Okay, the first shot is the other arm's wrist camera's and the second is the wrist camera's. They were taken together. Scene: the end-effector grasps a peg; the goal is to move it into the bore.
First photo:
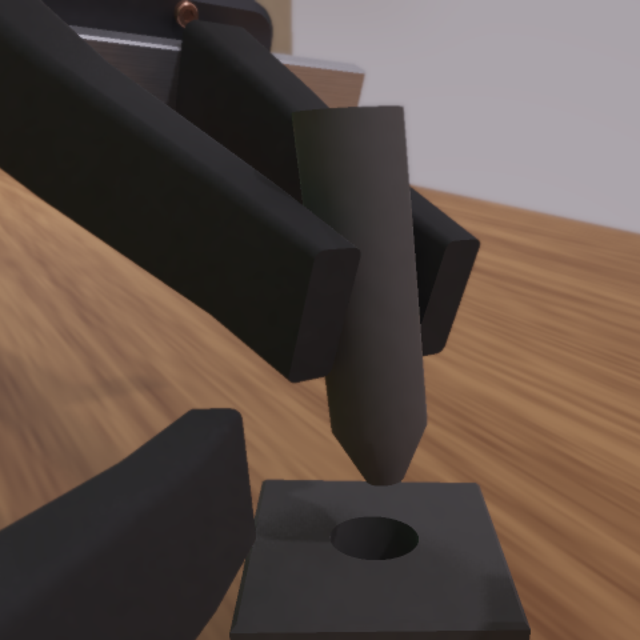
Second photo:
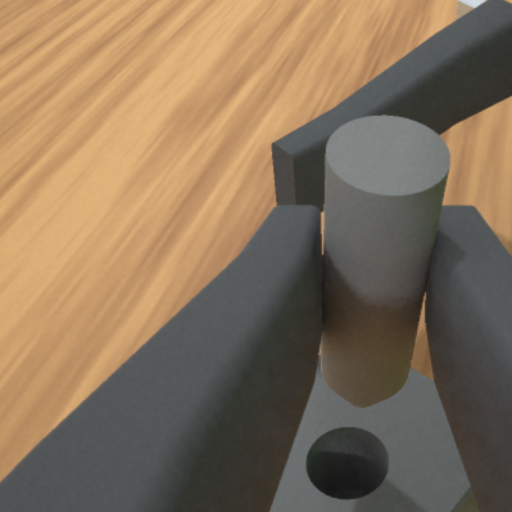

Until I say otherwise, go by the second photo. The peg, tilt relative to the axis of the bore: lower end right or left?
left
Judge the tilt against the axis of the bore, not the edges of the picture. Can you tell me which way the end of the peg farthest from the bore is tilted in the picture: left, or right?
Right
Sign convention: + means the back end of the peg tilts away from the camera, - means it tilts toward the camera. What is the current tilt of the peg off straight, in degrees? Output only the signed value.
-7
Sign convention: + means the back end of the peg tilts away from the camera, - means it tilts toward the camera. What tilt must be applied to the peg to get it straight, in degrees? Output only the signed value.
+7
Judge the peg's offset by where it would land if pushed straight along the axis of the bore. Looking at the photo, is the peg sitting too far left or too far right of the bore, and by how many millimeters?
Too far right, 3.2 mm
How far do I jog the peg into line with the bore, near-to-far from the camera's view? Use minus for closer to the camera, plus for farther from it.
-5.2 mm
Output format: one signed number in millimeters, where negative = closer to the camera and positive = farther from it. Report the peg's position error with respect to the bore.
5.2
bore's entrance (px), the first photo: (374, 537)
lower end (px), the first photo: (385, 478)
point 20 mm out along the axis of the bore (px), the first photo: (378, 437)
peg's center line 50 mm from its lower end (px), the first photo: (353, 166)
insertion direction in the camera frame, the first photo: [-0.08, 0.91, 0.42]
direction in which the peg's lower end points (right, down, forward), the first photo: [0.06, 0.92, 0.39]
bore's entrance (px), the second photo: (347, 461)
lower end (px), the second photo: (361, 392)
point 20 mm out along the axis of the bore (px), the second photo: (344, 398)
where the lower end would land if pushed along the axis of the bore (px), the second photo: (362, 438)
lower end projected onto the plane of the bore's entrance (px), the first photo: (381, 553)
